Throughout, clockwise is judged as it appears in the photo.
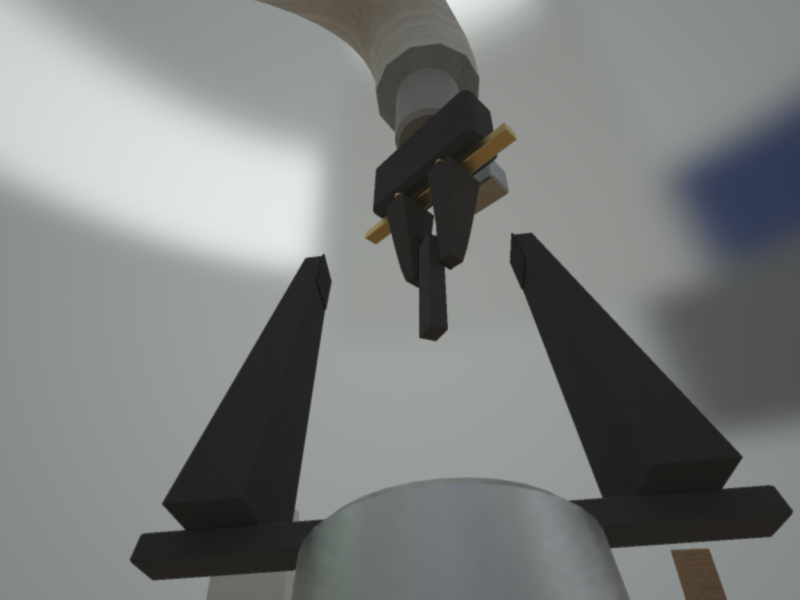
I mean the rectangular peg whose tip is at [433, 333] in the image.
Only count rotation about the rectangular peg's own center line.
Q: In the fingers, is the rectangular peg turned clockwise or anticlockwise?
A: Anticlockwise
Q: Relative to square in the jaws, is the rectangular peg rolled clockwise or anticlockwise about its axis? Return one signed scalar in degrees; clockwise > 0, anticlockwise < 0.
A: -21.7
